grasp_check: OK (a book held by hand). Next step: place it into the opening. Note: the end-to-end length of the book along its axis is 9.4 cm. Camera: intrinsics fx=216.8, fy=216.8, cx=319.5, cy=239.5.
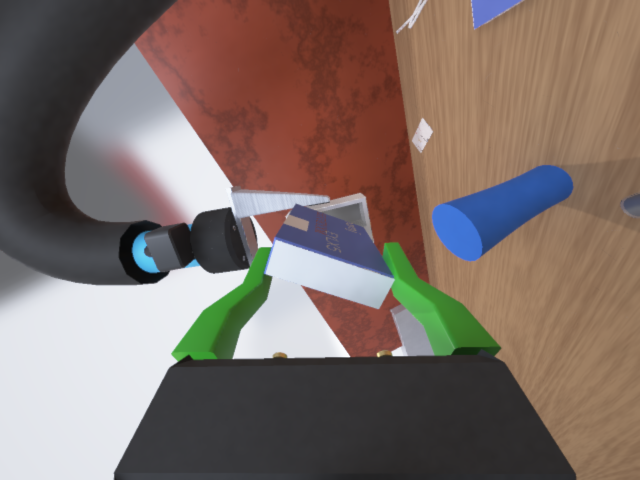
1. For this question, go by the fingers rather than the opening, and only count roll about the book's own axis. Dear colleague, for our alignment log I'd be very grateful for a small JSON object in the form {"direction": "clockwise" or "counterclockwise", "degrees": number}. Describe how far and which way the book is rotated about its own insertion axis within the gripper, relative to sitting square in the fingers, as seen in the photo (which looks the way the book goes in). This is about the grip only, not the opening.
{"direction": "clockwise", "degrees": 22}
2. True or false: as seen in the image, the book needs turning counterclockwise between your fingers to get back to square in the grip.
True
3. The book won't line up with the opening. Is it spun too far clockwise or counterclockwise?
It's spun 34° too far clockwise.
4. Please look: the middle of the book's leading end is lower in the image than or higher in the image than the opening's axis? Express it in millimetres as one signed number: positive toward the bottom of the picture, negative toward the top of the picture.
0.9
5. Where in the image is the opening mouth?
(329, 222)
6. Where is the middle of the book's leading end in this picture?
(326, 226)
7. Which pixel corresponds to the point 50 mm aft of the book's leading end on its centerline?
(327, 245)
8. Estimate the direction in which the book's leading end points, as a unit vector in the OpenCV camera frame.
[0.01, -0.34, 0.94]
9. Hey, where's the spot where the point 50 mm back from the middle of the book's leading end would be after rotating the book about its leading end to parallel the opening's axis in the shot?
(326, 244)
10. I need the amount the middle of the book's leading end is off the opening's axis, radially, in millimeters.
3.6 mm
